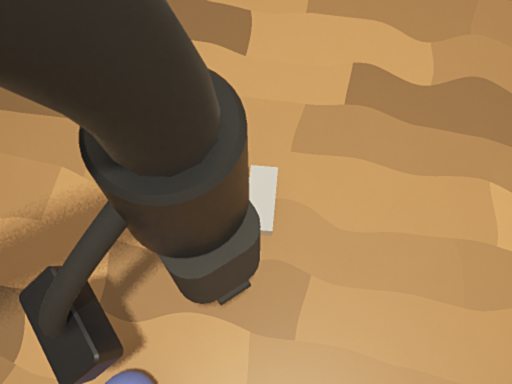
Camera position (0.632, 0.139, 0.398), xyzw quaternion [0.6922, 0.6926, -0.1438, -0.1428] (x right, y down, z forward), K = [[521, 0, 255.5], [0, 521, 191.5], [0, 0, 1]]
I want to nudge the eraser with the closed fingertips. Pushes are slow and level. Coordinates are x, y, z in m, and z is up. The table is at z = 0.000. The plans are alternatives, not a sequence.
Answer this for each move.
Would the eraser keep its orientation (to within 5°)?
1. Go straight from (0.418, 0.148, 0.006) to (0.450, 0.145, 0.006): Yes
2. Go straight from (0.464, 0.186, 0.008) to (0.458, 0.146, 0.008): No
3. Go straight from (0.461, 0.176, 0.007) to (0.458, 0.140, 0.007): No
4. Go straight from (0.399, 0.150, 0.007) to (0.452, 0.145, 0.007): Yes
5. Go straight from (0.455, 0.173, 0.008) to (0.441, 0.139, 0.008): No
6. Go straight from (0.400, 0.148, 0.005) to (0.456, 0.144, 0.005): Yes
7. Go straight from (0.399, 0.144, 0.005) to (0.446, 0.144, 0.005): Yes
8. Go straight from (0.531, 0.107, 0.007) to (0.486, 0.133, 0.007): Yes
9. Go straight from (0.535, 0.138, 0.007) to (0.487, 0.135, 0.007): No
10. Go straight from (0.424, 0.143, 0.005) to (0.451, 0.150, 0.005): No
